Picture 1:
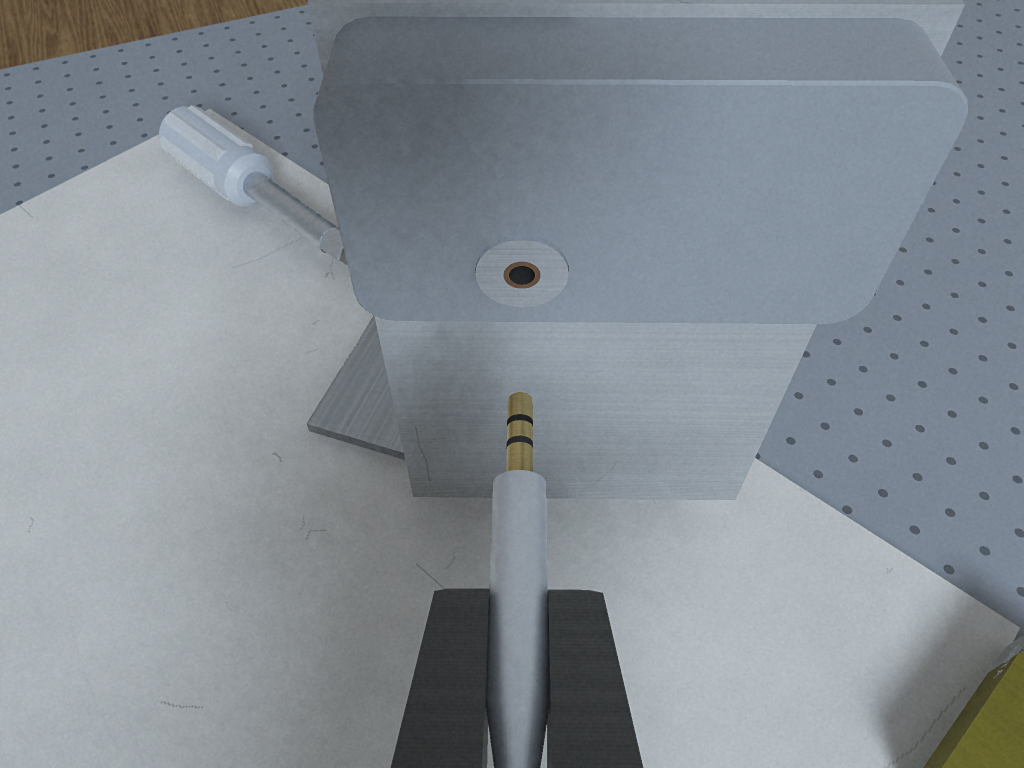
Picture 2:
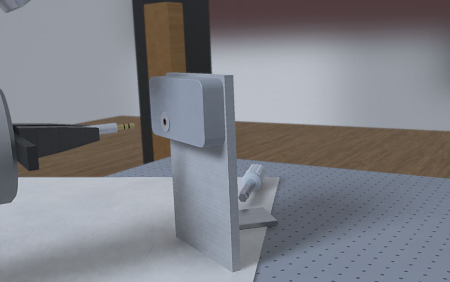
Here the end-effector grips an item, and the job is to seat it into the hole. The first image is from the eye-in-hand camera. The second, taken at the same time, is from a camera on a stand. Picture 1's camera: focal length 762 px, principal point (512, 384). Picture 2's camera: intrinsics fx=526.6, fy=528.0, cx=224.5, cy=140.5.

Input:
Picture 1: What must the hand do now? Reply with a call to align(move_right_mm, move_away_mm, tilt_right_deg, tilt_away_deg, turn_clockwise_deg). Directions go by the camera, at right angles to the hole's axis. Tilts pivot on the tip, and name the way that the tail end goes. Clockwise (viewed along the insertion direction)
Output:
align(0.1, 0.0, 0, 0, 0)
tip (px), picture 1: (520, 397)
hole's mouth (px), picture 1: (521, 275)
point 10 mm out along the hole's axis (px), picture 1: (521, 321)
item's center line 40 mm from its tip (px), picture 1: (517, 693)
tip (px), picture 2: (134, 125)
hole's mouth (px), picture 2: (164, 121)
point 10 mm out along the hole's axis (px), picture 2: (152, 123)
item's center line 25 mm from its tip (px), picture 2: (100, 129)
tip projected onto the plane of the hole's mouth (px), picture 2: (164, 121)
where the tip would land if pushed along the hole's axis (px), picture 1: (521, 275)
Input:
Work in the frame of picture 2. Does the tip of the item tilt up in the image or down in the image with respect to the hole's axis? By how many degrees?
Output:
0 degrees
